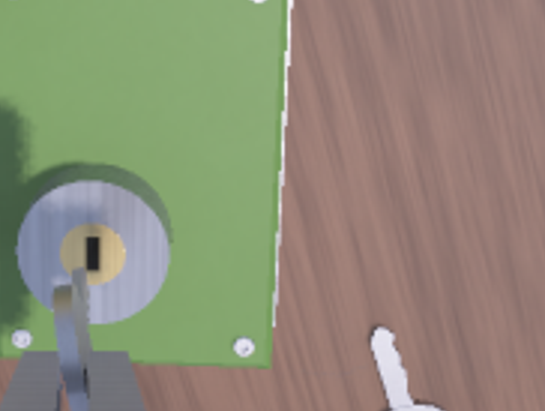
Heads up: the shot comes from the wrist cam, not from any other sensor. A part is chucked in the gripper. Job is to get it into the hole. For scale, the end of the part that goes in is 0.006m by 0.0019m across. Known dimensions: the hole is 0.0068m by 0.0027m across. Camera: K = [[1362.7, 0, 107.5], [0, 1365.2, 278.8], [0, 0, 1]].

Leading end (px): (81, 277)
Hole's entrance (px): (92, 254)
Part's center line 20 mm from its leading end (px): (79, 322)
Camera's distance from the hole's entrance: 24.9 cm
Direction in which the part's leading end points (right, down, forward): [0.00, -0.37, 0.93]
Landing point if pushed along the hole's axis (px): (86, 261)
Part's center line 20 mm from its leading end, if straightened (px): (68, 322)
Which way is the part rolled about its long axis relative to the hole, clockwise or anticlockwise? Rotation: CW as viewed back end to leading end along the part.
Anticlockwise
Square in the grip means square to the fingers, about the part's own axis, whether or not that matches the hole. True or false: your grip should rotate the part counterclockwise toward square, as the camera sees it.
False
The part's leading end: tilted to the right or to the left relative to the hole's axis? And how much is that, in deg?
5° left
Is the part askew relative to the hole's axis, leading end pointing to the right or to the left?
Left
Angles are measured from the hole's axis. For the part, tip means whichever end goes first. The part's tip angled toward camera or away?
away
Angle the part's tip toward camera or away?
toward
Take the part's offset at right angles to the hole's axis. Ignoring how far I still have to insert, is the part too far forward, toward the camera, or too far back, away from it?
It's too far back.
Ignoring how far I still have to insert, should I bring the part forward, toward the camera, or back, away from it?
I should bring it forward.
